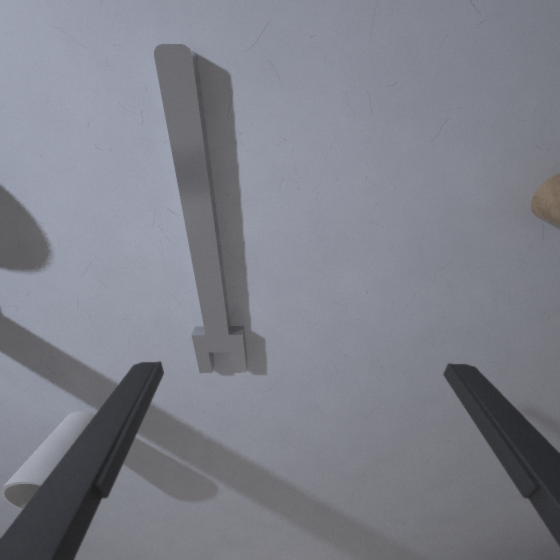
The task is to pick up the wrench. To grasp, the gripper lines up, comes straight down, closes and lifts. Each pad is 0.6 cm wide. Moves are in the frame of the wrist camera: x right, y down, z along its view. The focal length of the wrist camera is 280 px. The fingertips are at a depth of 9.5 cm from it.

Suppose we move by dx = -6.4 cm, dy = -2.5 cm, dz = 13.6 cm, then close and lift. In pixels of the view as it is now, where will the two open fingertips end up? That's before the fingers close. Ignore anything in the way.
(154, 285) and (271, 286)

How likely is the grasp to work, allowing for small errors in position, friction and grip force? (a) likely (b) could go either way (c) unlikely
a
